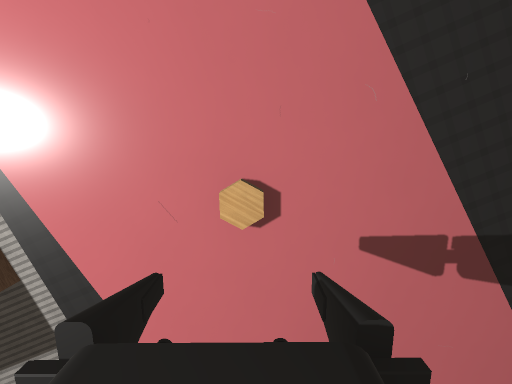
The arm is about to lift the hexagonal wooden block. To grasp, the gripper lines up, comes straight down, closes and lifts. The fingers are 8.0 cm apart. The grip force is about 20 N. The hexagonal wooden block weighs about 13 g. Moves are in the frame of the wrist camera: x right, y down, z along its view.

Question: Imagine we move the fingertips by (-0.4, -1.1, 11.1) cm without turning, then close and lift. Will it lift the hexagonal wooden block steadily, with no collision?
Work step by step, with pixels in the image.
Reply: Open fingertips: (200, 231) and (282, 230)
Their height above the table: 1.0 cm
Way in: clear.
The fingers overlap it by 0.4 cm from their tips.
They meet a corner or a slope.
That's too steep for friction to hold.
Answer: No.

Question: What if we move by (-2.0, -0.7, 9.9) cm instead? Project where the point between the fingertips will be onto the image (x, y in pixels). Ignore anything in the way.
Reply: (224, 236)

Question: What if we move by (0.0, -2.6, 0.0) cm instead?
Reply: (237, 235)
